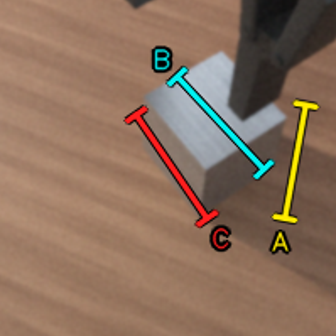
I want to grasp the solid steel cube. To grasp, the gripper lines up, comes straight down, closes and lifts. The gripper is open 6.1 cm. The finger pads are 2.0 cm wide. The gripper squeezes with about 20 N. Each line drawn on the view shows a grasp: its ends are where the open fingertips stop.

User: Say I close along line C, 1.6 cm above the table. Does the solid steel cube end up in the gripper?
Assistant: Yes
